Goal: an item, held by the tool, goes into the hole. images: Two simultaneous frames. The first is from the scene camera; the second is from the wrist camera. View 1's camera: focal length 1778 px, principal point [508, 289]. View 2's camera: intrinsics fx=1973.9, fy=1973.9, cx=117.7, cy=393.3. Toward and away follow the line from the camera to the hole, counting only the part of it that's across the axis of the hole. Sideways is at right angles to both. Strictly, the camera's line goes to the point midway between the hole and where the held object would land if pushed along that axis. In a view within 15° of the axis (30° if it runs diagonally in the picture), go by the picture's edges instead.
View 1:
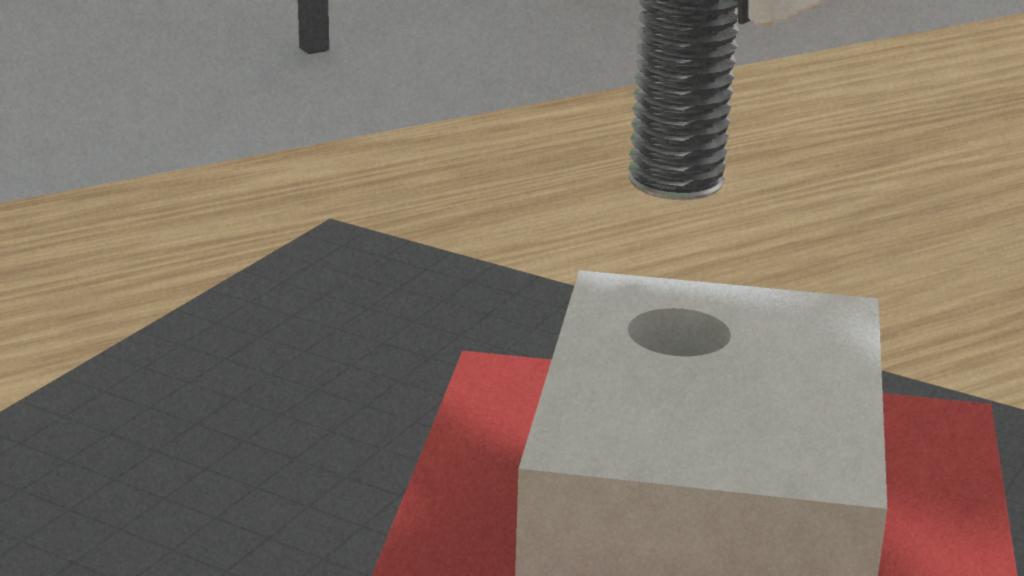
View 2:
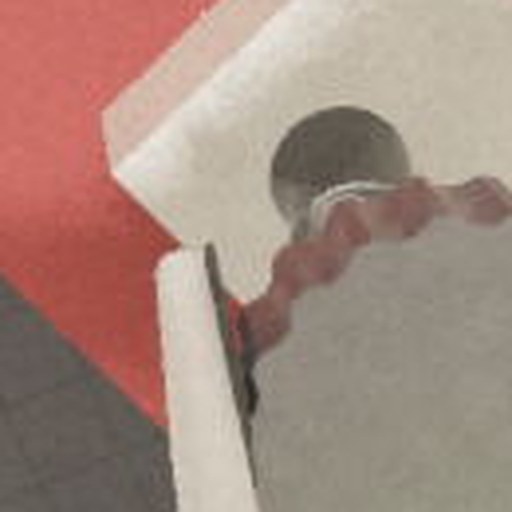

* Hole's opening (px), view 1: [679, 331]
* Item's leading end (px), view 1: [675, 182]
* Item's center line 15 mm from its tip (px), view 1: [685, 65]
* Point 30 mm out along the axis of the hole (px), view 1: [695, 109]
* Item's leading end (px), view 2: [357, 248]
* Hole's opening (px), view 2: [340, 176]
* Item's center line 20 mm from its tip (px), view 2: [403, 325]
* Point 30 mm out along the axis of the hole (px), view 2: [397, 272]
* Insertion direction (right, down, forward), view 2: [-0.04, -0.35, 0.94]
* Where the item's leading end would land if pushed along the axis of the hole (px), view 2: [322, 186]
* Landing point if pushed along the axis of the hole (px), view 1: [665, 328]

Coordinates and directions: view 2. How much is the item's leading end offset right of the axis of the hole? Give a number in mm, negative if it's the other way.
-1.8

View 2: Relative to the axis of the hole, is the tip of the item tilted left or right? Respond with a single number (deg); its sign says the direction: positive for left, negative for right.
1
